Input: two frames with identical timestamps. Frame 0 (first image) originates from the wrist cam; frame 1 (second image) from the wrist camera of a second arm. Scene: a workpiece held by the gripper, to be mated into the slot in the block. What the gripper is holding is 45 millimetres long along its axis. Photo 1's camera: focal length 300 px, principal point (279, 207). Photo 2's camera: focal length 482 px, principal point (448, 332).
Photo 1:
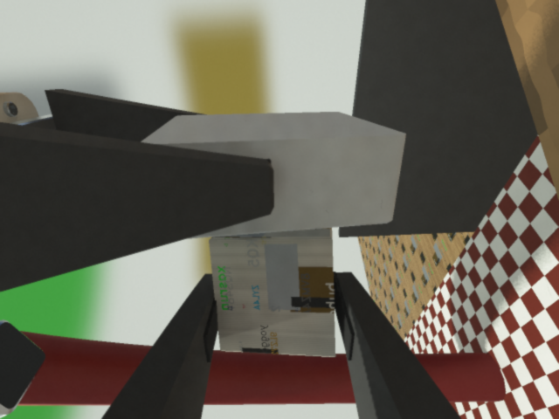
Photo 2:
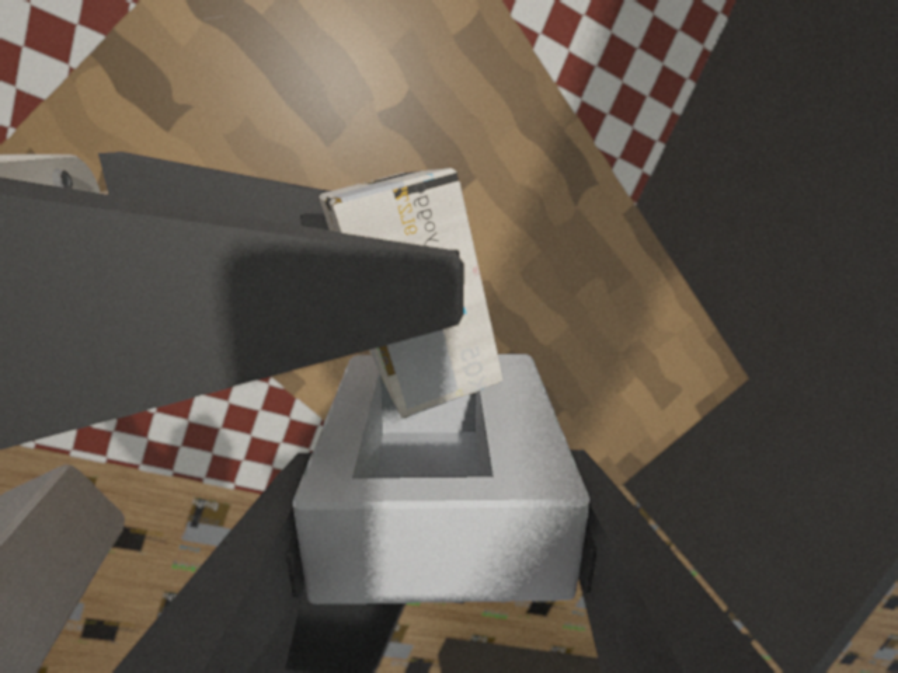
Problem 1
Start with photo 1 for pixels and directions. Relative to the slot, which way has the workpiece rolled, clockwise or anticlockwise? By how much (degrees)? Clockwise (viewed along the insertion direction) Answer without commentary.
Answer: Anticlockwise, 17 degrees
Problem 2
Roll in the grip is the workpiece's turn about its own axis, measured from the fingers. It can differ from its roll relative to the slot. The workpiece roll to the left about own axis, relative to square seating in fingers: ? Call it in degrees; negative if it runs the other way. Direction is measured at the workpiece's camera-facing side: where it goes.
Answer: 10
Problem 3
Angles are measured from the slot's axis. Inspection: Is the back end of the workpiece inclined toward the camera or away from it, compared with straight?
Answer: The back end is inclined 13° toward the camera.
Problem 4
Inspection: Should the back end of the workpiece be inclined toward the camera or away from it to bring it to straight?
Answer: The back end should be inclined 13° away from the camera.
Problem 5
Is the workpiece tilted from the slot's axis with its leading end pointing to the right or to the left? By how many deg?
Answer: Left, 2 degrees
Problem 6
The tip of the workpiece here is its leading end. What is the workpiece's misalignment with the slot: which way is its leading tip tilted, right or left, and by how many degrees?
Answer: Left, 2 degrees
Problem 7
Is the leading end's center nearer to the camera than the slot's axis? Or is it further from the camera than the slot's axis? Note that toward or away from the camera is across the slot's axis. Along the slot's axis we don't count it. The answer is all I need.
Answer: Further
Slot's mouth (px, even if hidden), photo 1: (265, 200)
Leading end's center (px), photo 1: (274, 228)
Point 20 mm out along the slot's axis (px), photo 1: (267, 247)
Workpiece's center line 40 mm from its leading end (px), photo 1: (280, 324)
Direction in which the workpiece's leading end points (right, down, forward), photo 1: [-0.06, -0.98, -0.18]
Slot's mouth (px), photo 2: (426, 413)
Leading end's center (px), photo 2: (427, 366)
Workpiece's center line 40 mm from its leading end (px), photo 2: (382, 206)
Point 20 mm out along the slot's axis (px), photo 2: (424, 341)
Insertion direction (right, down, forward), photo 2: [0.00, 0.92, 0.38]
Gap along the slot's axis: 12 mm
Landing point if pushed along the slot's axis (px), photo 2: (427, 407)
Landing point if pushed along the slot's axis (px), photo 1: (273, 199)
